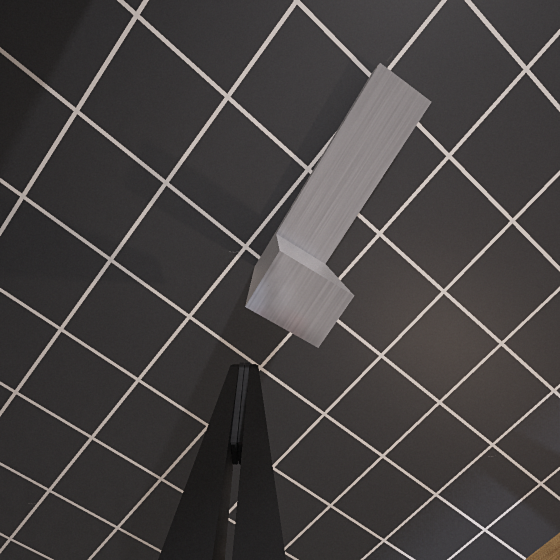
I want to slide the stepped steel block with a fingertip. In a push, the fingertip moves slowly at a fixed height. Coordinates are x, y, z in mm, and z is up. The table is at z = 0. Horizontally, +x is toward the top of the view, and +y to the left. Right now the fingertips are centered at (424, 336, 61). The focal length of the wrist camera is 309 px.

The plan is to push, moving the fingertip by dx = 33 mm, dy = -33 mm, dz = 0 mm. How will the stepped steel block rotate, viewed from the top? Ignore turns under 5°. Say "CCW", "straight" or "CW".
CCW
